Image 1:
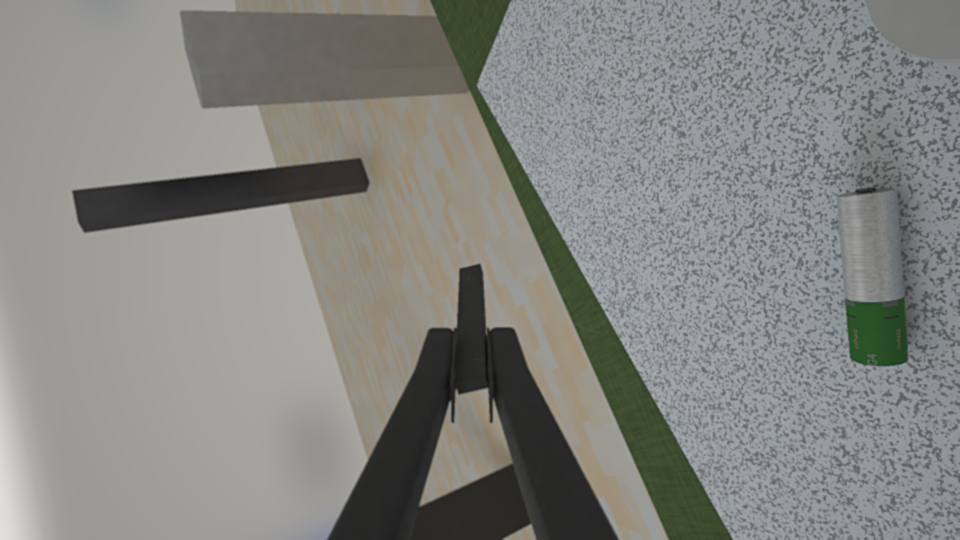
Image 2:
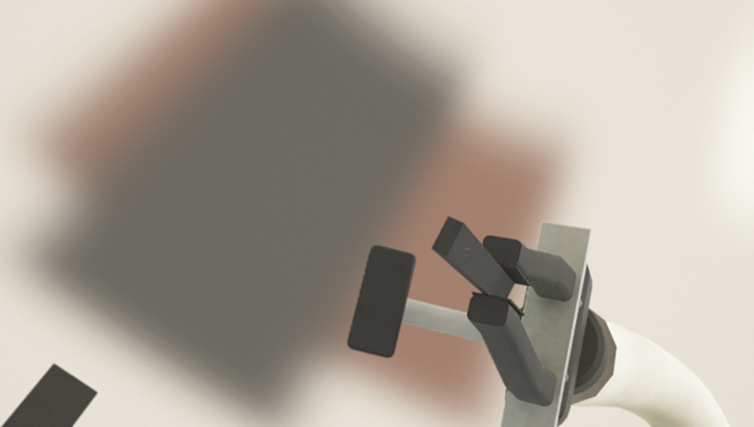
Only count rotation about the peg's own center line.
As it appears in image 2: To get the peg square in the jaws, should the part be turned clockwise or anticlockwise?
Anticlockwise
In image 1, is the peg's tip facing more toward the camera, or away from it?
Away
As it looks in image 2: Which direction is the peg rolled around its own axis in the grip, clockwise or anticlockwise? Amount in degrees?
14.8° clockwise
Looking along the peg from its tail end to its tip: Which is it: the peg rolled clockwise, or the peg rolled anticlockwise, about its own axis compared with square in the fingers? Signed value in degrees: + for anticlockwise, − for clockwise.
14.8
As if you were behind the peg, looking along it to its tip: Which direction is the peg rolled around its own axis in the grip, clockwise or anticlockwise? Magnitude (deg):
14.8° anticlockwise
